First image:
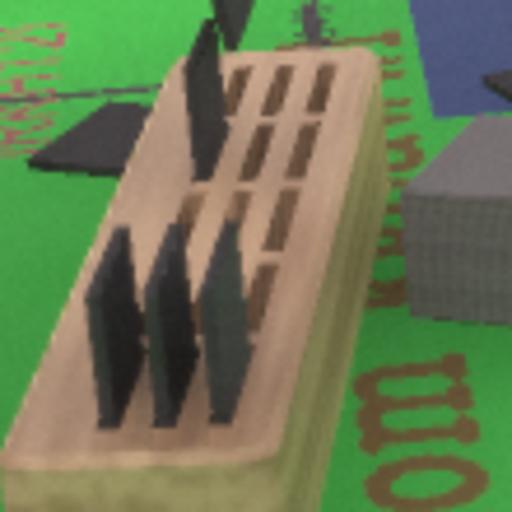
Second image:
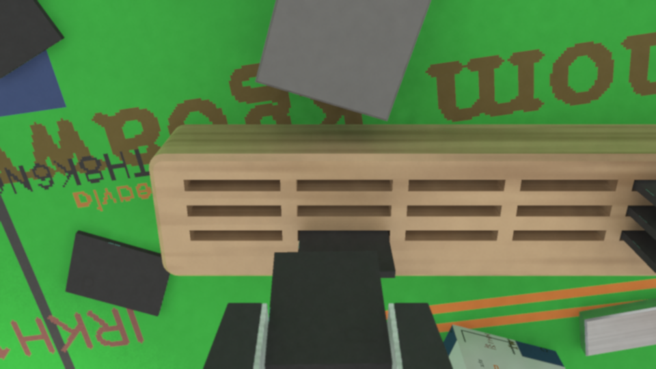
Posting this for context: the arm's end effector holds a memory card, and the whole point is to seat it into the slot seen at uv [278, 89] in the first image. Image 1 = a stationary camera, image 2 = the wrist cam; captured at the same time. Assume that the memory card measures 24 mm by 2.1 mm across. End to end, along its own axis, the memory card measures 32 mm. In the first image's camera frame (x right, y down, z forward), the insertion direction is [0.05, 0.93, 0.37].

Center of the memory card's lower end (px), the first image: [241, 25]
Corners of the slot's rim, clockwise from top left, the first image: [277, 65], [296, 64], [279, 115], [259, 115]
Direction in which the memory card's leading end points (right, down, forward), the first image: [0.23, 0.90, 0.38]
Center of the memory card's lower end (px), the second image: [325, 254]
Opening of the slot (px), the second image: [234, 211]
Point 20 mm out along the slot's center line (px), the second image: [221, 249]
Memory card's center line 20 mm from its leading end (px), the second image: [327, 319]
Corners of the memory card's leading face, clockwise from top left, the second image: [274, 251], [376, 250], [376, 256], [274, 258]
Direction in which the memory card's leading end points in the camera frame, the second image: [-0.02, -0.57, 0.82]
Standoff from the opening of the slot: 20 mm
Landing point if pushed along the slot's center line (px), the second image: [325, 215]
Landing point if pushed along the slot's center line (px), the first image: [253, 141]
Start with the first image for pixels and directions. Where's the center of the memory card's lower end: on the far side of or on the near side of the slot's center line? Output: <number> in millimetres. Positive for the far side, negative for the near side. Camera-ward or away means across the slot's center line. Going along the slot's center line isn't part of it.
-24
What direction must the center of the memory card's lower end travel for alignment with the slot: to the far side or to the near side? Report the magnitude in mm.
24 mm to the far side
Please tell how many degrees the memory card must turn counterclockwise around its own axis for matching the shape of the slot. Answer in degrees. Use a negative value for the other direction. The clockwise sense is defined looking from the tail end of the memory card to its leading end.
0
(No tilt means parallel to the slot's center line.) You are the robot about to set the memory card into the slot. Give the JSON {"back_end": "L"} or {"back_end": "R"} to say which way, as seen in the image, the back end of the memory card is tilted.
{"back_end": "L"}
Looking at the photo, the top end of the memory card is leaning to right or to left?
left
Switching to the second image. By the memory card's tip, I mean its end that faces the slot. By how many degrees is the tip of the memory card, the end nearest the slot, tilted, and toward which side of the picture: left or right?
3° to the left
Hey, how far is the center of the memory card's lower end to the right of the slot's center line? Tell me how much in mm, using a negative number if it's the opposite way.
24
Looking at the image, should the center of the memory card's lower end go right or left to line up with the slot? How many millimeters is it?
24 mm left
